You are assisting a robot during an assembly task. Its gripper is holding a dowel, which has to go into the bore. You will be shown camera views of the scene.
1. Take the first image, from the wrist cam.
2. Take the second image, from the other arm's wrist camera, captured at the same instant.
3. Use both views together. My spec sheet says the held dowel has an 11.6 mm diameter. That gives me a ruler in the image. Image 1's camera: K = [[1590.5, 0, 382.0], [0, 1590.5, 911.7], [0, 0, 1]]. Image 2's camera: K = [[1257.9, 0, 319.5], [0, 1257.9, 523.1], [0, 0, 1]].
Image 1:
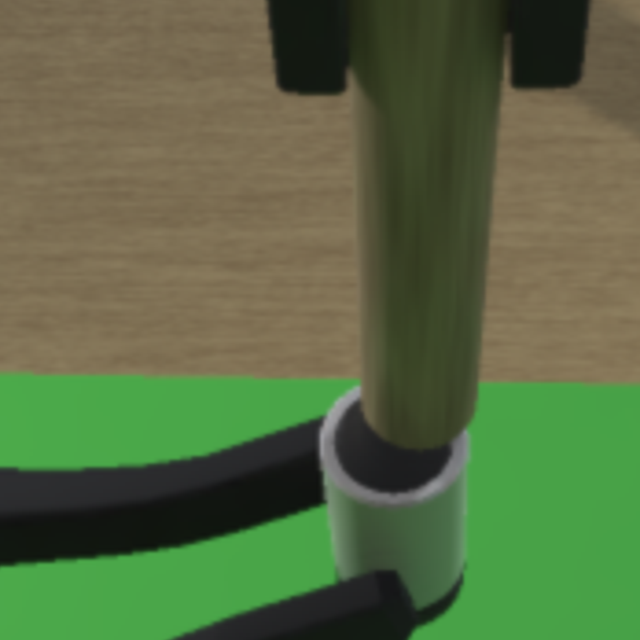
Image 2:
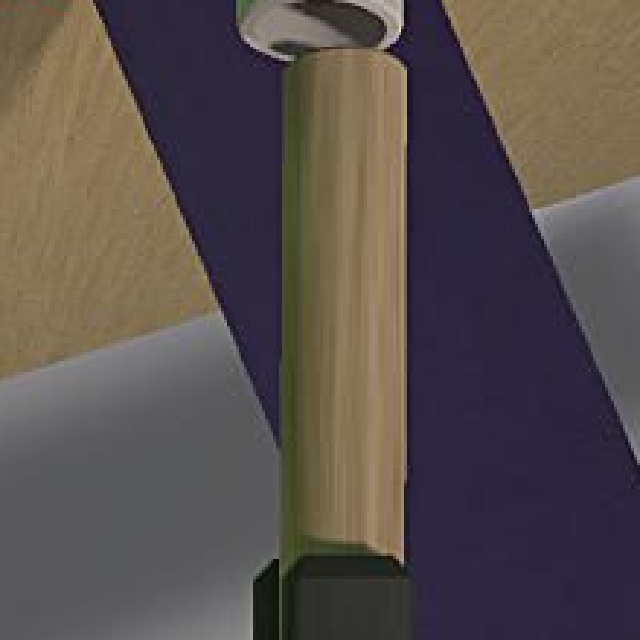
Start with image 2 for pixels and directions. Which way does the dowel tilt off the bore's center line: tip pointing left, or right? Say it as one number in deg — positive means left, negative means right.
0
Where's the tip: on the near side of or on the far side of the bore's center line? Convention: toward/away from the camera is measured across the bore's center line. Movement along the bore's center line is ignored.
far side
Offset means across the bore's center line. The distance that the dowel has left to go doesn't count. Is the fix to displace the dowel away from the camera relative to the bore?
No
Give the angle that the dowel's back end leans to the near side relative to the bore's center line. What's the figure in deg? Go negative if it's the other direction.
-1
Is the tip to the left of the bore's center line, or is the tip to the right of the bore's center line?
right
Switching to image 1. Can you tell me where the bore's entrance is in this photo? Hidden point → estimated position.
x=393, y=440
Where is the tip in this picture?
x=419, y=402
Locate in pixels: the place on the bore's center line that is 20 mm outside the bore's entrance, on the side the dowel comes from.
x=388, y=315
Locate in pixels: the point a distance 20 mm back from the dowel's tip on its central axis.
x=421, y=271
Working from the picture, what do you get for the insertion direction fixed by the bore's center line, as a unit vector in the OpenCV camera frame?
[0.03, 0.27, 0.96]
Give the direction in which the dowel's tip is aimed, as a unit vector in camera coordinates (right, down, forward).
[0.01, 0.27, 0.96]
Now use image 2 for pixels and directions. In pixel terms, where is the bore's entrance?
x=319, y=31
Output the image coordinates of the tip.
x=345, y=67
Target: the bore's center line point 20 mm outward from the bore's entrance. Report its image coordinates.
x=319, y=245
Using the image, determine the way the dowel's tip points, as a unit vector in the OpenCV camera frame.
[0.01, -1.00, 0.03]
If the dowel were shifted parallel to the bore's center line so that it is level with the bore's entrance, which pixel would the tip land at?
x=345, y=46
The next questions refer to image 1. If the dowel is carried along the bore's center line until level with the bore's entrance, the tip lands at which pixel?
x=419, y=414
